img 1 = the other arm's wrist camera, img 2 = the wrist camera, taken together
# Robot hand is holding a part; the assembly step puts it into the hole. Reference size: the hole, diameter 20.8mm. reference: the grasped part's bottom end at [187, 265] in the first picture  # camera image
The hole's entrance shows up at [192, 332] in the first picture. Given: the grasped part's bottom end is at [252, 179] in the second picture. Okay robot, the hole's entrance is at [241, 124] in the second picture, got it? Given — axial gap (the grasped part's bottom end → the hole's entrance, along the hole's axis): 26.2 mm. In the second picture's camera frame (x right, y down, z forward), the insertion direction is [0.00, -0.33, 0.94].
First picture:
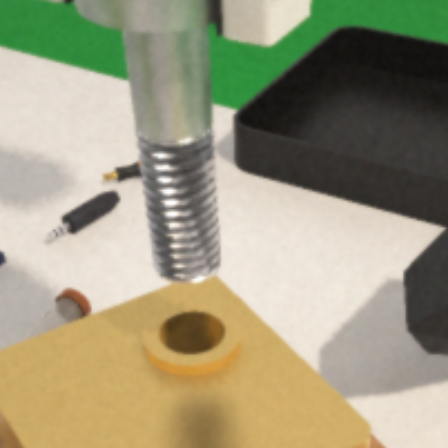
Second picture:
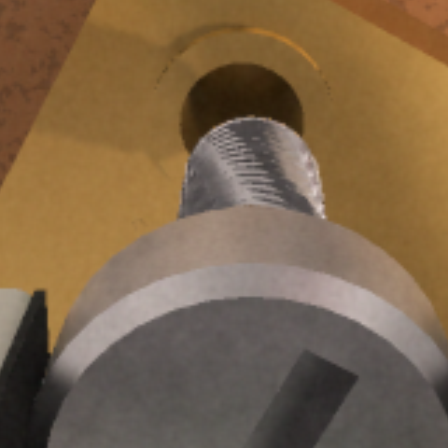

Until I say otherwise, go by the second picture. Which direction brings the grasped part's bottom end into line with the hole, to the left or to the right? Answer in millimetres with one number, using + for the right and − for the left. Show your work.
Leading end at [252, 179], hole at [241, 124]
Gap along the axis ≈ 26.2 mm
Pushed straight in, it lands at [252, 132]
Its miss has a component of 10.1 px to the right
Scale that way ≈ 5.98 px/mm
Offset = 10.1 / 5.98 = 1.7 mm
=> -1.7

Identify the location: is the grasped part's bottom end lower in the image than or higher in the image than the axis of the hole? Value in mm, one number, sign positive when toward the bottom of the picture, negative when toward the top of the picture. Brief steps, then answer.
Leading end at [252, 179], hole at [241, 124]
Gap along the axis ≈ 26.2 mm
Pushed straight in, it lands at [252, 132]
Its miss has a component of 8.7 px toward the bottom of the picture
Scale that way ≈ 5.8 px/mm
Offset = 8.7 / 5.8 = 1.5 mm
=> 1.5

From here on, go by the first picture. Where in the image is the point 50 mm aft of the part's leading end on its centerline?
[170, 87]

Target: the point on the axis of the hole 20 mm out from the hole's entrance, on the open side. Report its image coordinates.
[186, 278]

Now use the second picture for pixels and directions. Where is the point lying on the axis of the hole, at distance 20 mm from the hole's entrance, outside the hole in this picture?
[240, 157]

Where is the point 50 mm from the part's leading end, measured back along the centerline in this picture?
[252, 315]

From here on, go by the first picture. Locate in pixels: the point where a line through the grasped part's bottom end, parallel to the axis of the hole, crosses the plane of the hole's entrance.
[194, 336]
